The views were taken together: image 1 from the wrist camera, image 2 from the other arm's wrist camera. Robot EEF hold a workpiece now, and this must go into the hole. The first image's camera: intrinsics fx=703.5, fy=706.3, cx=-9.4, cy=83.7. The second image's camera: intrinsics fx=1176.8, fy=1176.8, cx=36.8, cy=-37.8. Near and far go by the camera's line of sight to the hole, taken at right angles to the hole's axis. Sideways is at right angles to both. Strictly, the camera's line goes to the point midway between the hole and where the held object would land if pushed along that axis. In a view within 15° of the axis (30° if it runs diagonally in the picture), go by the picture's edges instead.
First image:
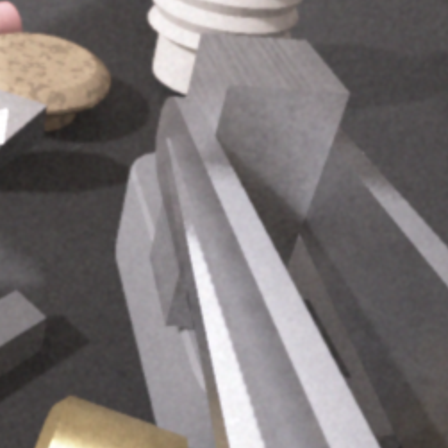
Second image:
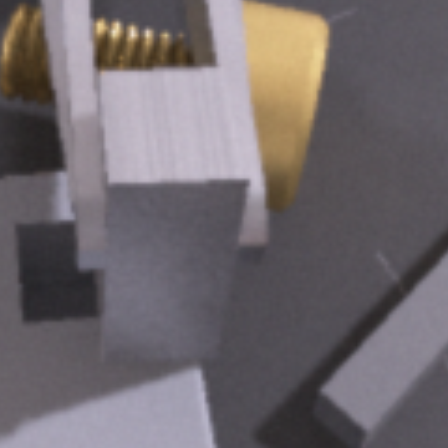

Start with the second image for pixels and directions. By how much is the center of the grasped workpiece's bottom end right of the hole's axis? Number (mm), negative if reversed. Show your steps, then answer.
Tip at (153, 307), hole at (72, 268)
Gap along the axis ≈ 1.0 mm
Pushed straight in, it lands at (153, 310)
Its miss has a component of 82.1 px right
Scale that way ≈ 6.13 px/mm
Offset = 82.1 / 6.13 = 13.4 mm
Final answer: 13.4
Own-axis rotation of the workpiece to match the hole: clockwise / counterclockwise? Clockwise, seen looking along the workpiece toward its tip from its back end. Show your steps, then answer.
Across its tip, its midline runs from (97, 309) to (208, 305)
Matched to the hole, that would run from (98, 312) to (208, 303)
So it's rolled about 3° clockwise
Final answer: Counterclockwise
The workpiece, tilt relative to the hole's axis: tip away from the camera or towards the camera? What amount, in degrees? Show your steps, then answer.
If it were straight, the workpiece would be seen about 27° from end-on
It's seen about 28° from end-on
Its back end leans 28 - 27 = 1° away from the camera, so its tip points towards the camera
Final answer: 1° towards
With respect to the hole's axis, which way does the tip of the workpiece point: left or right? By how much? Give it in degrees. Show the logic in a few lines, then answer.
Tip at (153, 307)
30 mm back along its center line: (163, 205)
If it were straight, that would be at (163, 208)
The difference has a component of 0.2 px right
At about 7.08 px/mm, that's 0.2 / 7.08 = 0.0 mm
Its back end leans asin(0.0 / 30) = 0° that way
Final answer: 0°
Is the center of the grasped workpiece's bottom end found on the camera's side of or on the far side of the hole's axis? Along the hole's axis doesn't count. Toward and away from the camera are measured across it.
Camera's side
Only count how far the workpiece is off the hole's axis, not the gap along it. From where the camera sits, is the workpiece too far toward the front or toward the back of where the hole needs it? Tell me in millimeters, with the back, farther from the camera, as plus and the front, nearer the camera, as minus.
-6.6 mm
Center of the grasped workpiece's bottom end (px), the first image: (203, 292)
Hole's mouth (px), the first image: (280, 334)
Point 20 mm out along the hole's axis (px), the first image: (312, 249)
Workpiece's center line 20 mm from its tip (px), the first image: (226, 210)
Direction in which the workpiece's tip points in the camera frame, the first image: [-0.06, 0.87, 0.49]
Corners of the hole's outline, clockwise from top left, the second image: (15, 224), (120, 216), (134, 314), (22, 323)
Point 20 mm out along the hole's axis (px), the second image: (72, 204)
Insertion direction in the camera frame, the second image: [0.03, 0.68, 0.73]
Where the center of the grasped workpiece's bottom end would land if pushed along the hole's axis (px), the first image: (202, 296)
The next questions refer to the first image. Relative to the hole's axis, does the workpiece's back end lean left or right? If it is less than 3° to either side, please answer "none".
none
